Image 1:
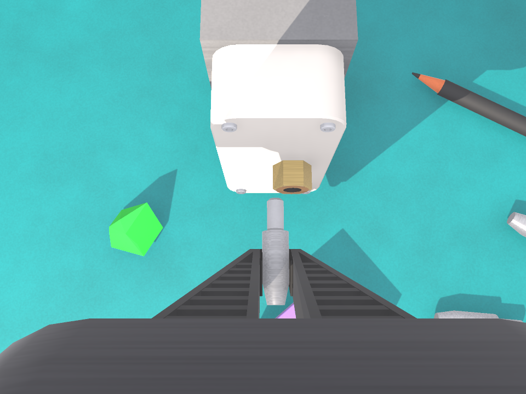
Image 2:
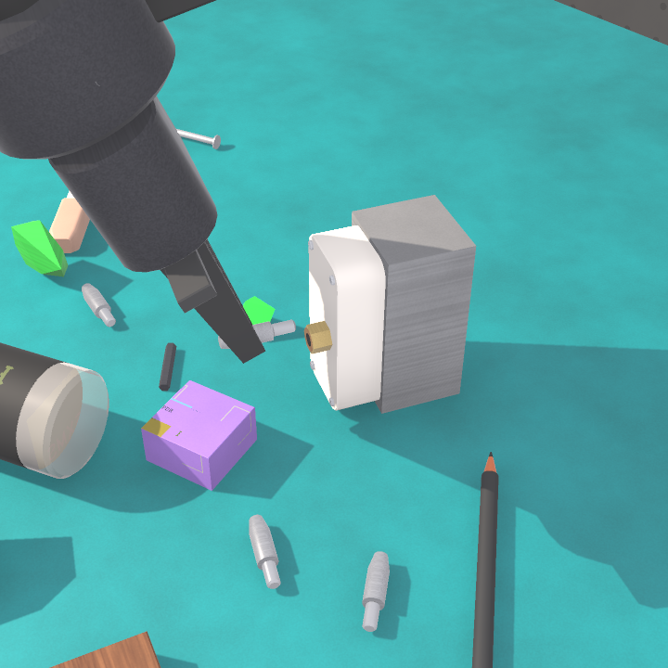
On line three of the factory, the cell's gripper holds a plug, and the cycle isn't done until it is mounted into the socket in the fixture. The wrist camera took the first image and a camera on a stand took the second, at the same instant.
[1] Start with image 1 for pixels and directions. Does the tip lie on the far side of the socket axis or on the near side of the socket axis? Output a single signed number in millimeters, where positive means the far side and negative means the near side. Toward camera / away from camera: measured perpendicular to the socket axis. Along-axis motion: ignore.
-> -5.1
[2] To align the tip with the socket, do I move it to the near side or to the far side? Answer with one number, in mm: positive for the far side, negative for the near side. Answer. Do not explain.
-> +5.1
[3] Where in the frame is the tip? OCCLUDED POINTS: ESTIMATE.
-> (275, 199)
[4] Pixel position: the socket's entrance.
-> (292, 190)
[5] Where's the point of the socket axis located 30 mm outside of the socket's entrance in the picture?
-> (293, 278)
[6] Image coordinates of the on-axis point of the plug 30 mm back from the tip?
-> (275, 291)
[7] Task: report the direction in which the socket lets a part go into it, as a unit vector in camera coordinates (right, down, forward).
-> [0.00, -0.97, 0.24]
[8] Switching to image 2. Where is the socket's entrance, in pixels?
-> (308, 339)
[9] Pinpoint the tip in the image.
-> (294, 325)
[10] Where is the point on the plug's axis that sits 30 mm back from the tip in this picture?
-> (229, 340)
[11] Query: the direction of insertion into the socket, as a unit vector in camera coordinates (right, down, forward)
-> [0.94, -0.22, 0.27]
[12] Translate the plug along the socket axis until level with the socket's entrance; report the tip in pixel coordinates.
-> (303, 323)
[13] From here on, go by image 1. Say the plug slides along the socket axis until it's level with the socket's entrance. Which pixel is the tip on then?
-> (275, 186)
